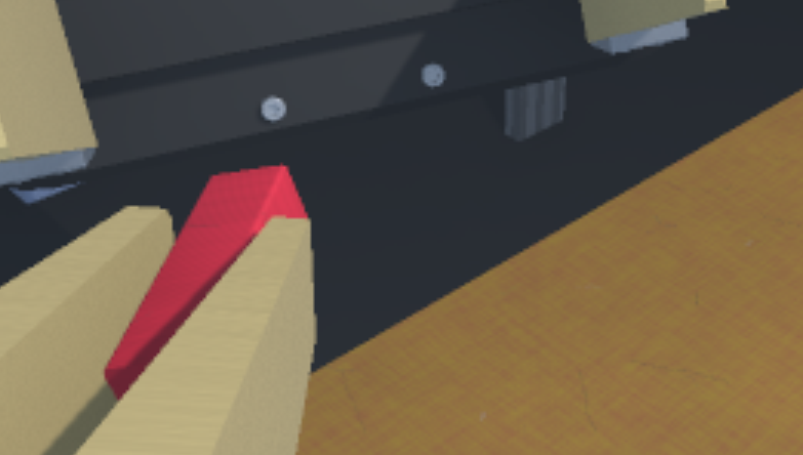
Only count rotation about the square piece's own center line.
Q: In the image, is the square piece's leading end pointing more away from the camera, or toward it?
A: Away
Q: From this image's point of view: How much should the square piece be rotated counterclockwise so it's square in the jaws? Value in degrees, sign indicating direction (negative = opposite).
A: -15
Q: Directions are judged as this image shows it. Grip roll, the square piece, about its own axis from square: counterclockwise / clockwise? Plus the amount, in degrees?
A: Counterclockwise, 15°
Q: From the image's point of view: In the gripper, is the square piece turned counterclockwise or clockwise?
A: Counterclockwise
